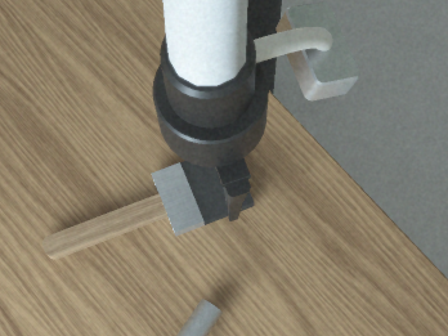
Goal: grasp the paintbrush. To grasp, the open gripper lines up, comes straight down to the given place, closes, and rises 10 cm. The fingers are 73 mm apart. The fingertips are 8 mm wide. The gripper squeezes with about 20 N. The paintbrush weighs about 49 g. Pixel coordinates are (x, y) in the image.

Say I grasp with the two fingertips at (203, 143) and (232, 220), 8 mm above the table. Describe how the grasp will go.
It's held firmly, and lifts cleanly.
